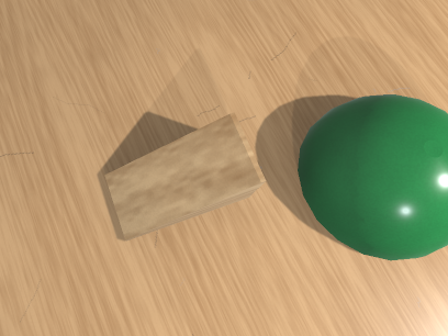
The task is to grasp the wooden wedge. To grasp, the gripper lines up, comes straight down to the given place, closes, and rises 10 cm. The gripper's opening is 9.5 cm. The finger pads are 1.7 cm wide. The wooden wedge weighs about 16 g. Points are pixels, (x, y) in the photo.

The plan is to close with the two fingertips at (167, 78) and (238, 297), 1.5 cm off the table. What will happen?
It's held firmly, and lifts cleanly.
